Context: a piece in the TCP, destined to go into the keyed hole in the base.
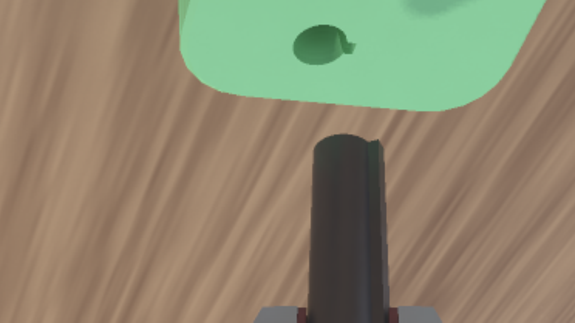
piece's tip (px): (343, 153)
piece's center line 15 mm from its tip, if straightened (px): (364, 252)
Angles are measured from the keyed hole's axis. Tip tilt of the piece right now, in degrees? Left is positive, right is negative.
-9.8°
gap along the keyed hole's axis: 20 mm
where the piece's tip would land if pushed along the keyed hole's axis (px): (320, 45)
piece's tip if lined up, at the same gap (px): (342, 153)
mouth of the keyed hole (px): (320, 45)
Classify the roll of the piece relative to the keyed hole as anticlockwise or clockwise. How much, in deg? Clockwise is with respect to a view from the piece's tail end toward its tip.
39.3 degrees anticlockwise
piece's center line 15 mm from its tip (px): (343, 256)
